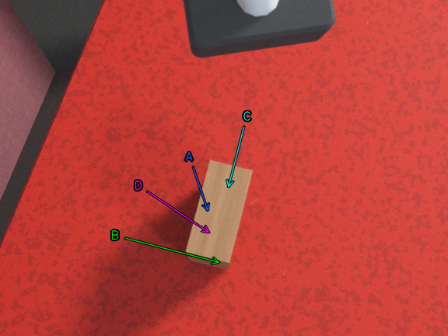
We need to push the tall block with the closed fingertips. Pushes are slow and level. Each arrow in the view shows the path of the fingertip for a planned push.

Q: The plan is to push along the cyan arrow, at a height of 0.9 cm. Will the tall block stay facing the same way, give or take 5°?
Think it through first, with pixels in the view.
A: The push goes from (244, 126) to (228, 186).
In the view, it goes mostly down.
The center of mass is at (219, 217). Projected to the push's height, it's at (219, 222).
The push's line passes through the center of mass.
Pushing down, through the center of mass, slides it with almost no turn.
Answer: Yes.
